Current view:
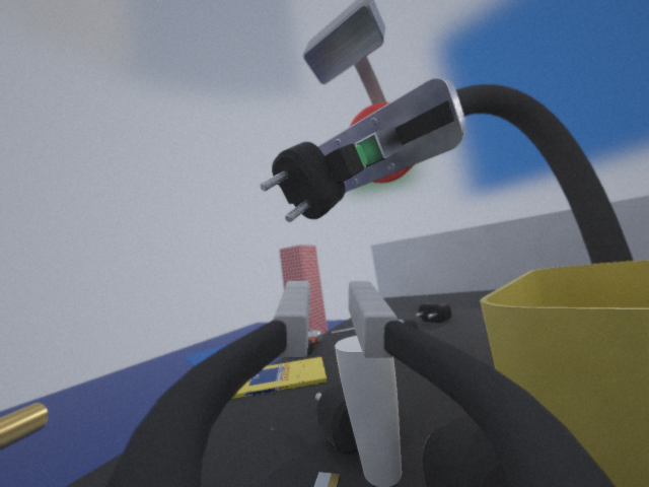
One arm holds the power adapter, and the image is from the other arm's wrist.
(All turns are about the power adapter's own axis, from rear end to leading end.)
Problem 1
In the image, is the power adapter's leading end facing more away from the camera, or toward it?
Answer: toward

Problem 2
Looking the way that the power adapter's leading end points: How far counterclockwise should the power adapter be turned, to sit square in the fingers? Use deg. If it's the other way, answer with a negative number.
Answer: 12

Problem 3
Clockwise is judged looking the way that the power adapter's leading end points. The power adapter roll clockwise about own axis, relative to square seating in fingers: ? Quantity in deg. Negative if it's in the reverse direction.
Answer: 12
